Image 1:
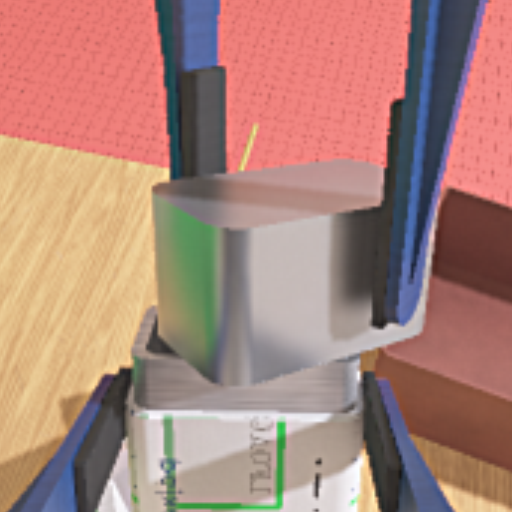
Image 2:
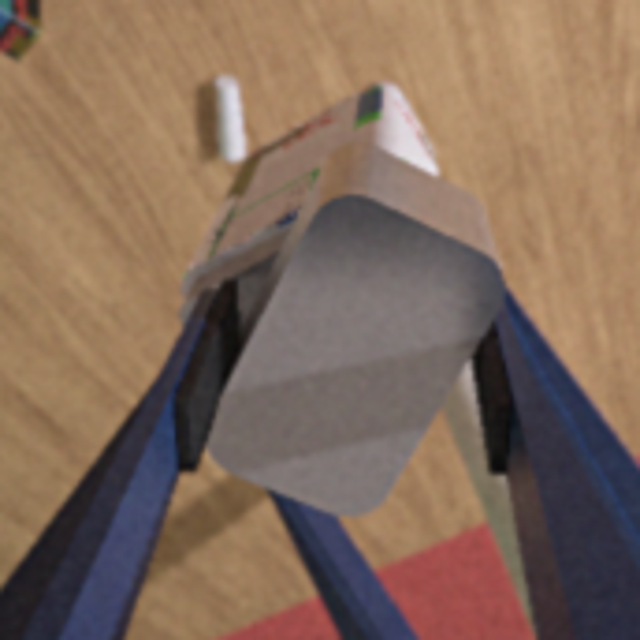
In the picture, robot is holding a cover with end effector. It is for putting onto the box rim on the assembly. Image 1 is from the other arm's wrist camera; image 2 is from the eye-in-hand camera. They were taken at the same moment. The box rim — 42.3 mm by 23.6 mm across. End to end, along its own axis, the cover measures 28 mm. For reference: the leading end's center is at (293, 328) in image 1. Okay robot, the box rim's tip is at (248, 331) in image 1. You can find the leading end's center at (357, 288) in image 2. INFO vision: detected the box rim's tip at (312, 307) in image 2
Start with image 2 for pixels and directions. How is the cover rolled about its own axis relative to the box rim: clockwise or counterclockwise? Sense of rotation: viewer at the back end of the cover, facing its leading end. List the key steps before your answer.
Across its leading end, its midline runs from (278, 252) to (433, 324)
Matched to the box rim, that would run from (312, 218) to (400, 355)
So it's rolled about 33° counterclockwise
=> counterclockwise
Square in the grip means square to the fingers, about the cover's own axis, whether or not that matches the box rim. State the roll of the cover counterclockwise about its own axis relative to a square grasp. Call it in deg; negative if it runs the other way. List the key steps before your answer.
Across its leading end, its midline runs from (278, 252) to (433, 324)
Square in the fingers, that would run from (271, 287) to (443, 290)
So it's rolled about 26° clockwise
=> -26
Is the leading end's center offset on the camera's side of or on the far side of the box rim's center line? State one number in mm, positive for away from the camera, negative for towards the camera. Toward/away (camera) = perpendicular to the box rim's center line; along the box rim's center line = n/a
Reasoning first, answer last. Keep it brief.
Image 2: leading end at (357, 288), box rim at (312, 307)
Image 1: leading end at (293, 328), box rim at (248, 331)
Let g be the gap along the axis, d the offset away from image 2's camera, and s the offset to the right in image 2
s ≈ 7.3 mm
In image 2 it looks -4.5 mm out along the axis: 0.43 g + 0.9 d - 0.05 s = -4.5
In image 1 it looks 0.6 mm out along the axis: 0.9 g - 0.34 d - 0.29 s = 0.6
Solving: g = 1.1 mm, d = -5.1 mm
=> -5.1
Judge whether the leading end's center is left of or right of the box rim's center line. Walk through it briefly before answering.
Leading end at (357, 288), box rim at (312, 307)
Gap along the axis ≈ 1.1 mm
Pushed straight on, it lands at (357, 286)
Its miss has a component of 42.3 px right
Scale that way ≈ 5.83 px/mm
Offset = 42.3 / 5.83 = 7.3 mm
=> right
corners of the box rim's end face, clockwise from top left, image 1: (148, 303), (351, 309), (362, 363), (127, 358)
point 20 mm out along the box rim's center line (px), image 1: (249, 233)
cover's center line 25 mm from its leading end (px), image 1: (298, 203)
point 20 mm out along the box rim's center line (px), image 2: (302, 363)
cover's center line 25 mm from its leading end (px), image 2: (352, 358)
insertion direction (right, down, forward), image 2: [-0.05, -0.36, 0.93]
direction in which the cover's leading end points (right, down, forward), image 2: [-0.05, -0.36, 0.93]
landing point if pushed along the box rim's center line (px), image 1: (293, 333)
